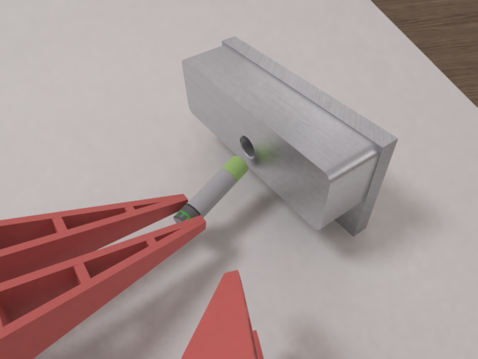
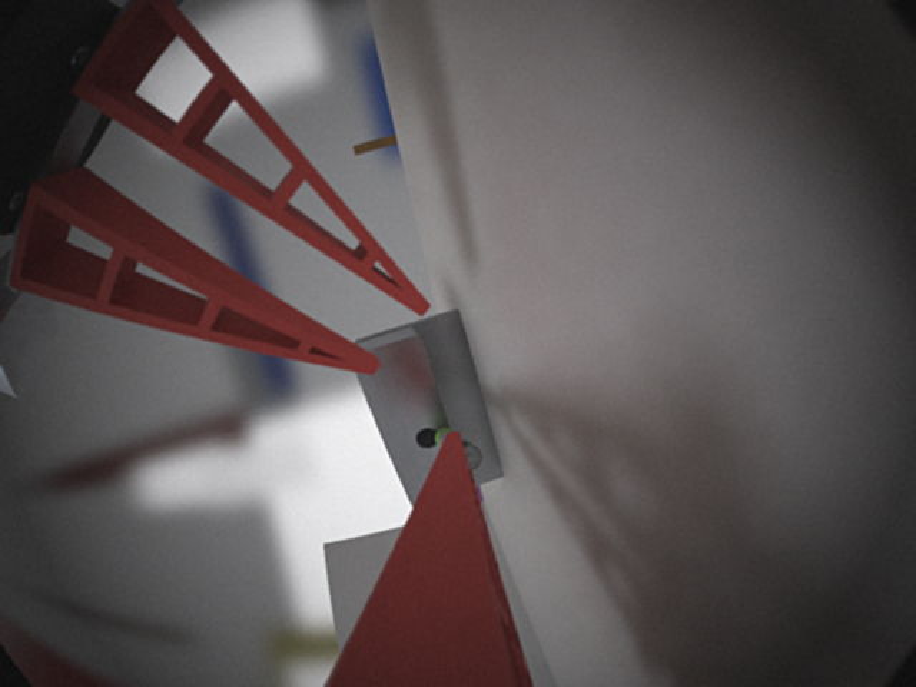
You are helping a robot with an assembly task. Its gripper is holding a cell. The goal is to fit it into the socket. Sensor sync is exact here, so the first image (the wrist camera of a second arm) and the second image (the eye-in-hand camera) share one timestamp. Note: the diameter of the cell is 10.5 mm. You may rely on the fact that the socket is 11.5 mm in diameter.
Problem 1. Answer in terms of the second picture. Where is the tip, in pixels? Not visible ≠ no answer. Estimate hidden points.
(445, 437)

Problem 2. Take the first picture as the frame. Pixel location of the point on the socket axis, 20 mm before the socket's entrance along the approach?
(213, 164)

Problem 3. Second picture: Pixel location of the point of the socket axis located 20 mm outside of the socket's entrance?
(431, 458)

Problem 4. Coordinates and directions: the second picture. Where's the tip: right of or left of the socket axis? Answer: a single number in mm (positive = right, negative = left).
+8.9

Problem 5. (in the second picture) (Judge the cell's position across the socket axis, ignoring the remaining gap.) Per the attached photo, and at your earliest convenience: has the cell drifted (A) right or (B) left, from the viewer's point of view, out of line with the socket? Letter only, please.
A

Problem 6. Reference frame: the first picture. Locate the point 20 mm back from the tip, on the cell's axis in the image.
(215, 189)

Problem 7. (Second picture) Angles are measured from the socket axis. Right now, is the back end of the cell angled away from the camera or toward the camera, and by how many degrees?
Toward the camera, 15 degrees

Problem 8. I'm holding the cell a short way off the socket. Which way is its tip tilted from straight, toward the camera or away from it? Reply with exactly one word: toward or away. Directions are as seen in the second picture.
away

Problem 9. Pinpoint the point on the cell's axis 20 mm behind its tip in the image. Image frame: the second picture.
(454, 445)

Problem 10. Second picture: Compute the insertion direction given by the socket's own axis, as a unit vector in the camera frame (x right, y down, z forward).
[-0.18, -0.21, 0.96]

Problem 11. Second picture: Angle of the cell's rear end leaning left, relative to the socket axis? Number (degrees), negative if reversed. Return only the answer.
-7

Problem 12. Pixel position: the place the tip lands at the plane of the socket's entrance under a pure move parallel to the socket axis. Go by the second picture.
(444, 433)

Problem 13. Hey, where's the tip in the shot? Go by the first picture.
(240, 163)

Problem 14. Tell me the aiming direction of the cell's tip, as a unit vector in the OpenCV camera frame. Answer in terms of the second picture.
[-0.24, 0.08, 0.97]

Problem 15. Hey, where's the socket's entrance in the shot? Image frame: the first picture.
(247, 147)

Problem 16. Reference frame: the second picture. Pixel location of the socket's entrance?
(427, 438)

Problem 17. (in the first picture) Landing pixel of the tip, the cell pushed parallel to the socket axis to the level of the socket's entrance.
(247, 160)

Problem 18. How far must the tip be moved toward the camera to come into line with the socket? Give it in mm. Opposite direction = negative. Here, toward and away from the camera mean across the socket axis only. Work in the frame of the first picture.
+6.8

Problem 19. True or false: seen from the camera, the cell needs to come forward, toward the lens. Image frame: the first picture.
True
